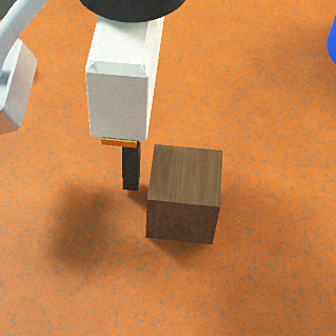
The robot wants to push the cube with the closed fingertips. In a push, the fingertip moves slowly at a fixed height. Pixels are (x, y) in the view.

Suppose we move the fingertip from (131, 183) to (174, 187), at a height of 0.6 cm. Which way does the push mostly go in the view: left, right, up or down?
right

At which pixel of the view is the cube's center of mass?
(183, 194)

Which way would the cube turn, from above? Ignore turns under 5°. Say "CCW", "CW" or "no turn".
CW
